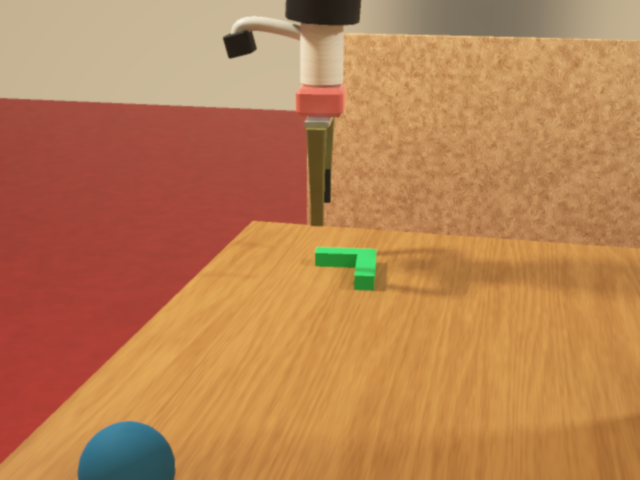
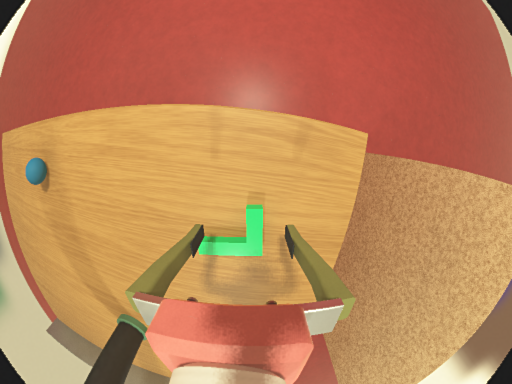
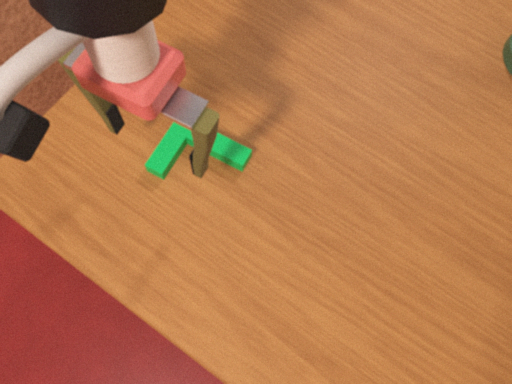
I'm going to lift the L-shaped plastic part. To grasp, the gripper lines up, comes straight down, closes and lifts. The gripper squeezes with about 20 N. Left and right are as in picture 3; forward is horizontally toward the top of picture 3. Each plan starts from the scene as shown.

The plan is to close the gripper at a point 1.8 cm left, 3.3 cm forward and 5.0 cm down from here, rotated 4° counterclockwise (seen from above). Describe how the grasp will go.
It's held firmly, and lifts cleanly.

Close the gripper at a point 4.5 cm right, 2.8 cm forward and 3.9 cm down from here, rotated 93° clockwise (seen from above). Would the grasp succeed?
No.

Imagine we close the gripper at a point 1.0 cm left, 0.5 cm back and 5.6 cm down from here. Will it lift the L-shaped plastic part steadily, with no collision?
Yes.

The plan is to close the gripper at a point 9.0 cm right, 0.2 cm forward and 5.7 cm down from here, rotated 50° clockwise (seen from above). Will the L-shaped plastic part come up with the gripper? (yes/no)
no

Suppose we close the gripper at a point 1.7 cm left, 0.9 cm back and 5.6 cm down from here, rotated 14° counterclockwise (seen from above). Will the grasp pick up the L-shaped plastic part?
No.

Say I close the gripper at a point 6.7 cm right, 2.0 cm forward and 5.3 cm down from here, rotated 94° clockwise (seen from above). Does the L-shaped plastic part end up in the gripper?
Yes

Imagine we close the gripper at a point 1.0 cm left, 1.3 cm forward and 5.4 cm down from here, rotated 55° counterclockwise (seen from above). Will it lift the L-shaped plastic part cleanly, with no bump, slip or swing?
No

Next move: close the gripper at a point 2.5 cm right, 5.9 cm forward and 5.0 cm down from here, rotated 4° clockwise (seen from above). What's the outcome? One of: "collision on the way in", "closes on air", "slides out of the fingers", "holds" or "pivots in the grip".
collision on the way in

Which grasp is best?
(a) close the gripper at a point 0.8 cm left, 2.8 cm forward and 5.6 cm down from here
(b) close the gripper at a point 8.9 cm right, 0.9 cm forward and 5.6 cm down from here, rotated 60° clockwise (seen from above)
(a)

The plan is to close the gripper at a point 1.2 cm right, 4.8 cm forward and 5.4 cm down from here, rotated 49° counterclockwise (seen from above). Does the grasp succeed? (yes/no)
no
